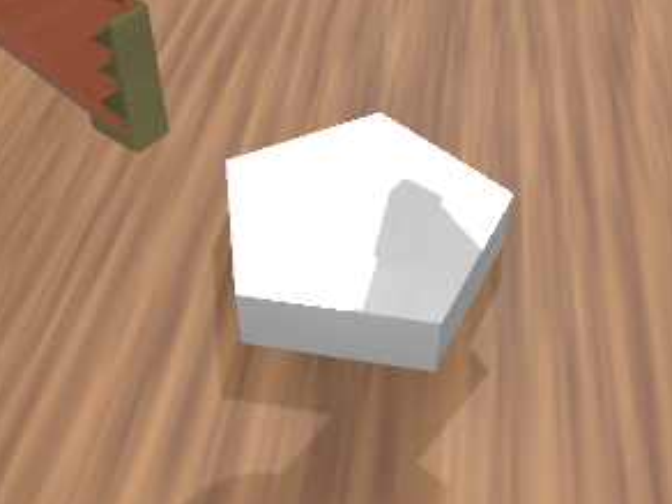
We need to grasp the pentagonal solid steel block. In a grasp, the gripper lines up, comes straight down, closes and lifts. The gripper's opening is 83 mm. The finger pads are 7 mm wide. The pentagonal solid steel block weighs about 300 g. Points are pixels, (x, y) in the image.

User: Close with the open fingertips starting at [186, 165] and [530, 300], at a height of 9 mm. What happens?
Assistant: It's held firmly, and lifts cleanly.
